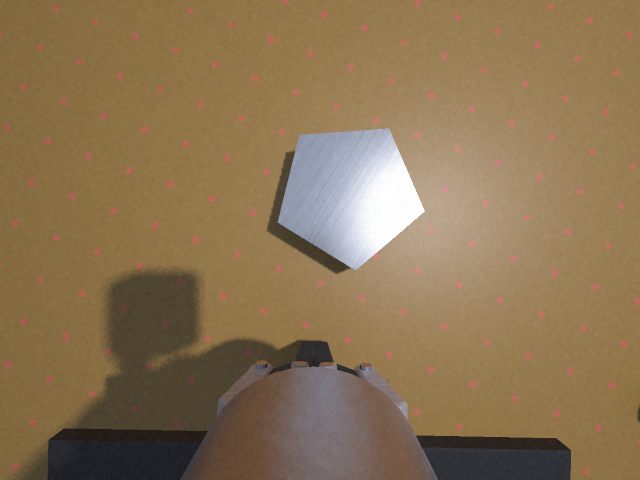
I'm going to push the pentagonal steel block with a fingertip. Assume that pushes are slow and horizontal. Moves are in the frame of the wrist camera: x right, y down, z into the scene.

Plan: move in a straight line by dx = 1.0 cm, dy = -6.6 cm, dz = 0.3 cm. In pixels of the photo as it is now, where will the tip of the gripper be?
[332, 230]

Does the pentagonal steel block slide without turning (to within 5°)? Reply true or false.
true
